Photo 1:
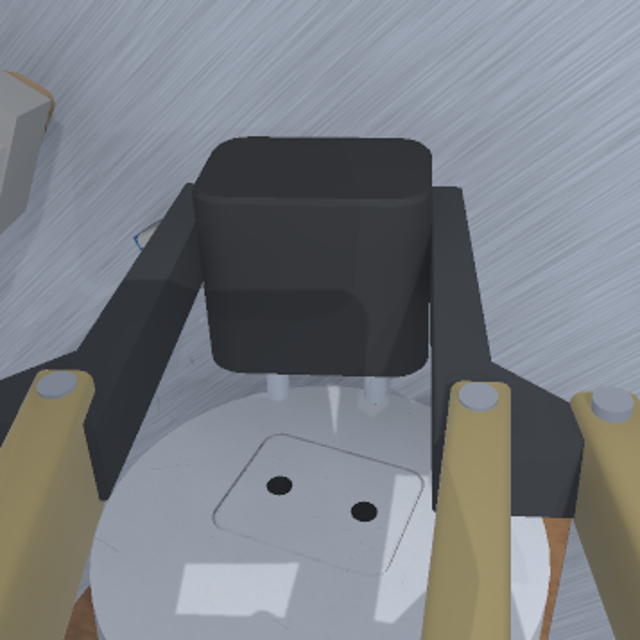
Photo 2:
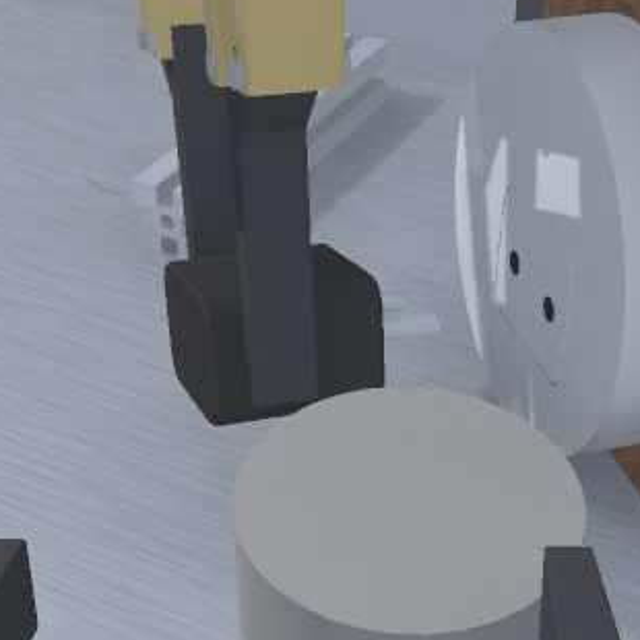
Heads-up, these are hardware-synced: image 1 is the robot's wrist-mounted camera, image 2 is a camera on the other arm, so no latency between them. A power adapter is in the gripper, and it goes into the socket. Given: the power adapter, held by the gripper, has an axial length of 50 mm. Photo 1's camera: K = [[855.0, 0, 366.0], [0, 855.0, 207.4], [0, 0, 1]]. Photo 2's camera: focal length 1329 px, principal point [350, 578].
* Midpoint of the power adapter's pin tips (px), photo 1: [327, 396]
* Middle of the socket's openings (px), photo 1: [321, 498]
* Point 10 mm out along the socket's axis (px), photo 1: [321, 461]
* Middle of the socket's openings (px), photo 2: [531, 285]
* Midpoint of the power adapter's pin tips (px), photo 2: [420, 310]
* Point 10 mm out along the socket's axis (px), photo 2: [487, 292]
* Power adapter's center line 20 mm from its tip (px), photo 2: [329, 323]
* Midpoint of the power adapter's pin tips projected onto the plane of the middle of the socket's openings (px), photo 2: [529, 294]
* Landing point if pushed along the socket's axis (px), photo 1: [325, 491]
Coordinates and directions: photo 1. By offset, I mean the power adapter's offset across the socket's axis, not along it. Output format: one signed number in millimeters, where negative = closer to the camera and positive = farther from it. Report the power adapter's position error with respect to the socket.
2
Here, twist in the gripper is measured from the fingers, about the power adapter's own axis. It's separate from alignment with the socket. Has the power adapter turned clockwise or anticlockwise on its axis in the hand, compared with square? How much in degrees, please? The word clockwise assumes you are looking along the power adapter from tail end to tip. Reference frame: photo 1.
0.0 degrees
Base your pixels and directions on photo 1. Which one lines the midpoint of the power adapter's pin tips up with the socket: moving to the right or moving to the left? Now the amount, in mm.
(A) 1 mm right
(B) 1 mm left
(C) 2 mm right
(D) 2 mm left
B
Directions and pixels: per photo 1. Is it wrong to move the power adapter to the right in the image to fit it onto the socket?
Yes
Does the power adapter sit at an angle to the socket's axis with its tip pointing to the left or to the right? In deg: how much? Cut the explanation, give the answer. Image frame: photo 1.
2.8 degrees right
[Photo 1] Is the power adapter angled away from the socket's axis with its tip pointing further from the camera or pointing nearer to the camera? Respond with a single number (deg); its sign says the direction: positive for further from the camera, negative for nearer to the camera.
+1.3
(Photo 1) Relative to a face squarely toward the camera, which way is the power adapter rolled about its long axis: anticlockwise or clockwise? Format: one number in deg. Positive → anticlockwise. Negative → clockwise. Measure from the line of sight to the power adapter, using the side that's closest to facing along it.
-7.7
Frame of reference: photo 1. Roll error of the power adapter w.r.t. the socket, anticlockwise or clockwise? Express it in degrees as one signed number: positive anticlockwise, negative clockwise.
+16.9
